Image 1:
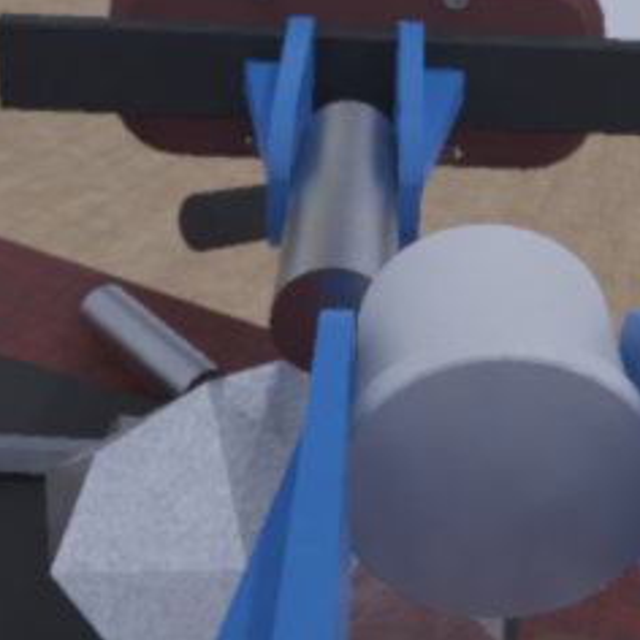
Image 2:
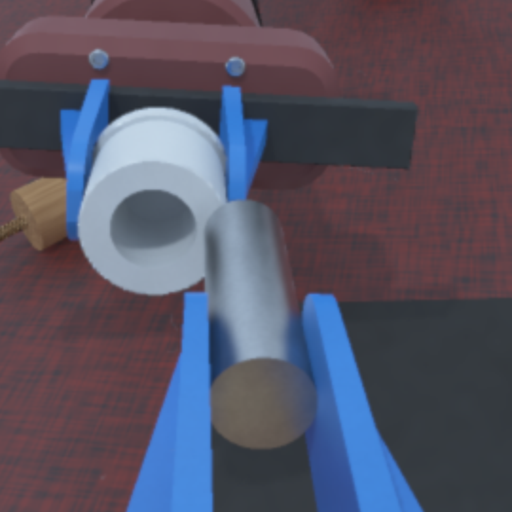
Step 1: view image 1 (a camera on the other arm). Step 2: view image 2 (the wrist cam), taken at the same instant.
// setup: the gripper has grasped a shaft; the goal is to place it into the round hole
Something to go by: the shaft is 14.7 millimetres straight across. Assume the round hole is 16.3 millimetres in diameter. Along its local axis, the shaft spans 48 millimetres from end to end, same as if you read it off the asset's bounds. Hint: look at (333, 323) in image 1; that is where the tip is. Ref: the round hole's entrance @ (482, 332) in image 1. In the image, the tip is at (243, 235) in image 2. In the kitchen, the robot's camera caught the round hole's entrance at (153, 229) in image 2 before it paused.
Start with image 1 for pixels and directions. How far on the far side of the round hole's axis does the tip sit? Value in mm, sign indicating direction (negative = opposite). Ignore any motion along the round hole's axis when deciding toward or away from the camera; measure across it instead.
-0.5
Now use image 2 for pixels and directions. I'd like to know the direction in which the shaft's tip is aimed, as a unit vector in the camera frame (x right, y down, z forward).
[0.01, -0.35, 0.94]
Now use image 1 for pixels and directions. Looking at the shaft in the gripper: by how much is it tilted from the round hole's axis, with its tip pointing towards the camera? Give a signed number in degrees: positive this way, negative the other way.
1
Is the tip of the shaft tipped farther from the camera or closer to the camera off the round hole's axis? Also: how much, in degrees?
1° closer
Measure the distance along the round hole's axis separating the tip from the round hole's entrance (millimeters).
1.2
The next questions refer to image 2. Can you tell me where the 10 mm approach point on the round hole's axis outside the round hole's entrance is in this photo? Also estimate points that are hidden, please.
(150, 254)
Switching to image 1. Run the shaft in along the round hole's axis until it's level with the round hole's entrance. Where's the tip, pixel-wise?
(333, 330)
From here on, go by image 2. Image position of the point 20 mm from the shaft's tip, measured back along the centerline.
(249, 292)
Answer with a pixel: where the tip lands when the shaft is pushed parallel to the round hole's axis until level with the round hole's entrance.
(242, 232)
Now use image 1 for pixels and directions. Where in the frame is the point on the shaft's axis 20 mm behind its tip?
(340, 238)
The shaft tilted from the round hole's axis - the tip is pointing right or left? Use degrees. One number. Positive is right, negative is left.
0
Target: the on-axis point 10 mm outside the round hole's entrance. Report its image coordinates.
(477, 283)
